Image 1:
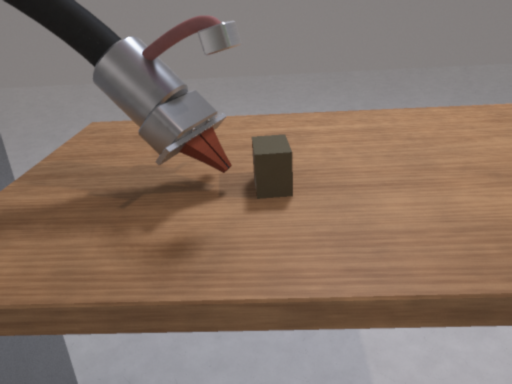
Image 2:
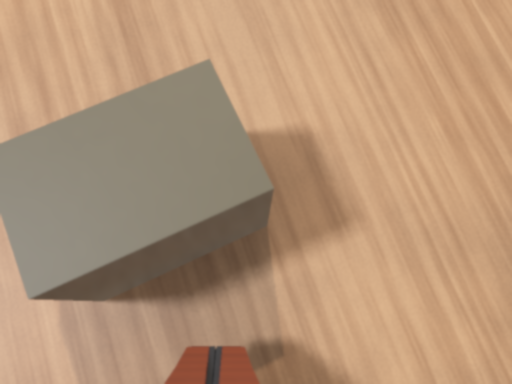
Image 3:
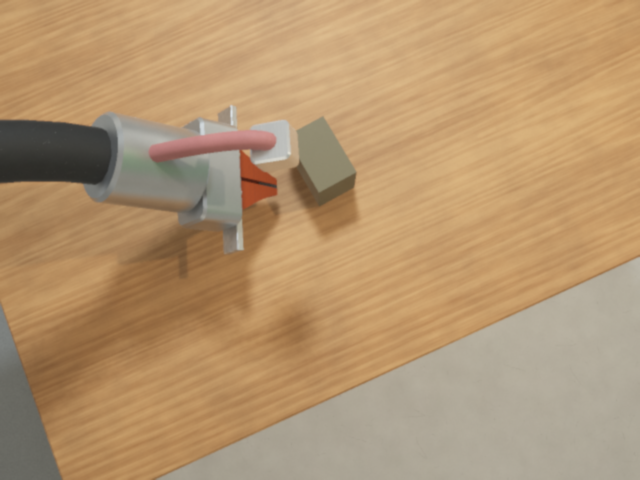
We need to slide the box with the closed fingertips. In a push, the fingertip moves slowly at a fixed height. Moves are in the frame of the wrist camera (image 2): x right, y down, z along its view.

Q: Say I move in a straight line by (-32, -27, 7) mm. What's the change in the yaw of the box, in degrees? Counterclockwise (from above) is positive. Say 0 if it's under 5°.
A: -19

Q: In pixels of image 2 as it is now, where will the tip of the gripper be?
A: (108, 249)
